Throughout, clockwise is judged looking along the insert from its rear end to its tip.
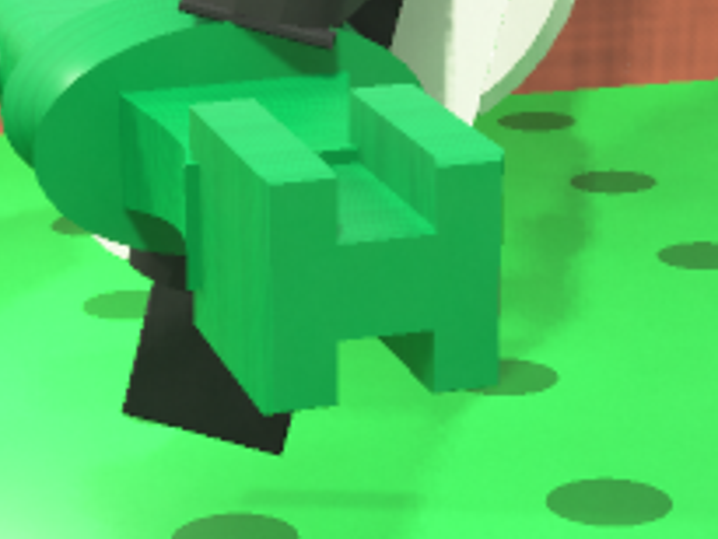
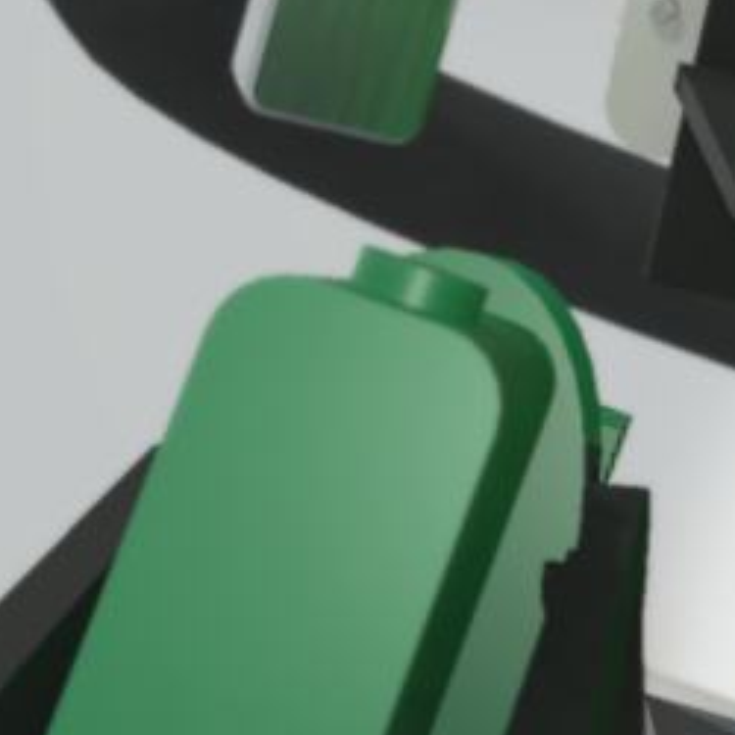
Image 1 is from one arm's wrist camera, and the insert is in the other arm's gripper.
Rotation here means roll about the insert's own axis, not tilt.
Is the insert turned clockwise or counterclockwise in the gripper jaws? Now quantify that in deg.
Clockwise, 15 deg

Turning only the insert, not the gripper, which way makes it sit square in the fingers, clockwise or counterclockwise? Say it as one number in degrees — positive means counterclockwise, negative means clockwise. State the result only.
15
